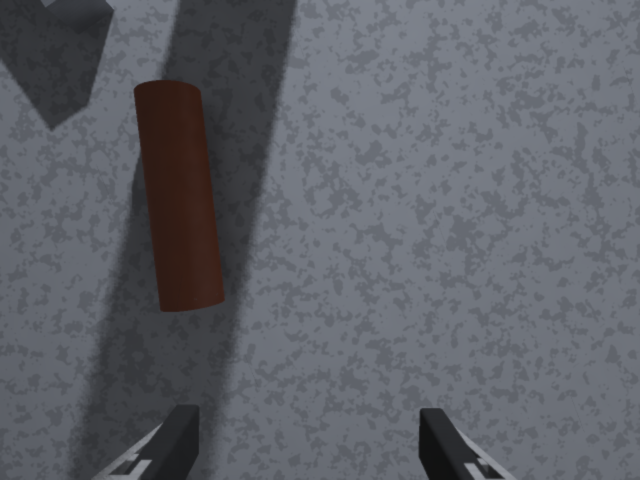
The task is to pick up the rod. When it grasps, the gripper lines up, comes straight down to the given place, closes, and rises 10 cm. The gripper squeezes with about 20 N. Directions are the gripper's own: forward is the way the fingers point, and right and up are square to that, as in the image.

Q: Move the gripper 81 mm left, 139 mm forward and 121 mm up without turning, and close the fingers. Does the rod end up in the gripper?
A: Yes

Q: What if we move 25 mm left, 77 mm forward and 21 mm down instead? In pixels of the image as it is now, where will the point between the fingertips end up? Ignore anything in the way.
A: [258, 384]

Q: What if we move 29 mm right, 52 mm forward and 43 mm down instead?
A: [379, 466]

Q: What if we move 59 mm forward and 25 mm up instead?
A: [312, 297]

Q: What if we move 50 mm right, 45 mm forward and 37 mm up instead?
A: [441, 276]

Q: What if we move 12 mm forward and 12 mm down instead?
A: [308, 448]

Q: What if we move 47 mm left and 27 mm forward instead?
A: [172, 385]

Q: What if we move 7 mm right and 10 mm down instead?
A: [333, 467]
